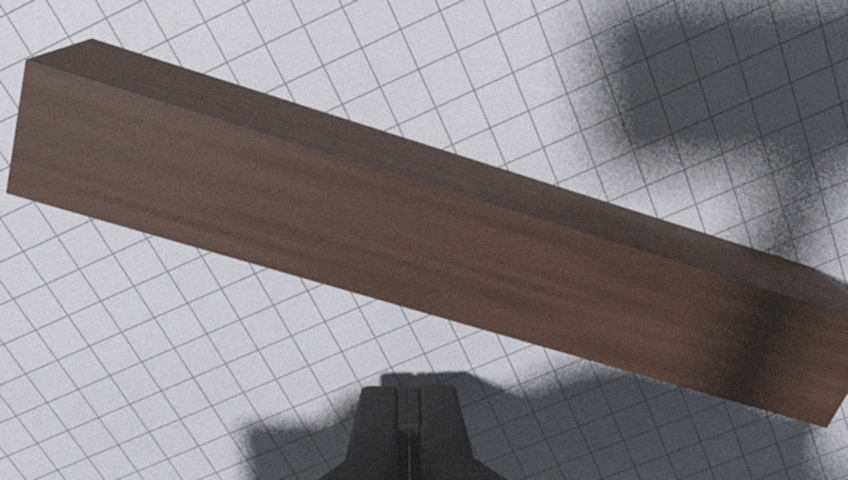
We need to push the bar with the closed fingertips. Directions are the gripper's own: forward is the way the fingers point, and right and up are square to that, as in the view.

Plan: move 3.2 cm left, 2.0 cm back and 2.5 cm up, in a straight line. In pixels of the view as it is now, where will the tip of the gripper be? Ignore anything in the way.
(243, 368)

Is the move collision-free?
Yes
